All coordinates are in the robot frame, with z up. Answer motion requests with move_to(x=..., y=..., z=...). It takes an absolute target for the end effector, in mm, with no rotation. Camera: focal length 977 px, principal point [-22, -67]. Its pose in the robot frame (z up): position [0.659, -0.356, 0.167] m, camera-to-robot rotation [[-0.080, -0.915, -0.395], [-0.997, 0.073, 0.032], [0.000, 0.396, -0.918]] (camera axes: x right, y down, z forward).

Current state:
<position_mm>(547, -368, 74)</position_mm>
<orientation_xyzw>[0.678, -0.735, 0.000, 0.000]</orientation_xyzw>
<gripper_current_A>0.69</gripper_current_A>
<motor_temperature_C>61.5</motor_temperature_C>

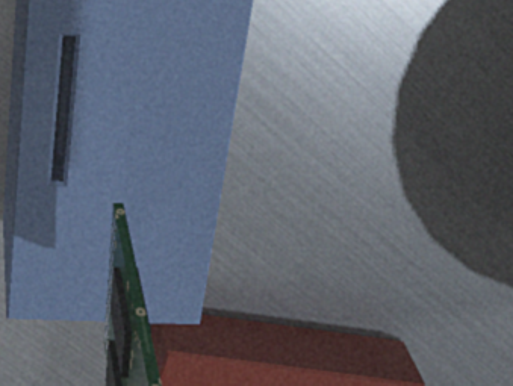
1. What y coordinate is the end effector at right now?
-368

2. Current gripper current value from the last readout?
0.69 A

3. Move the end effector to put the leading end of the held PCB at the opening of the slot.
move_to(x=566, y=-362, z=56)
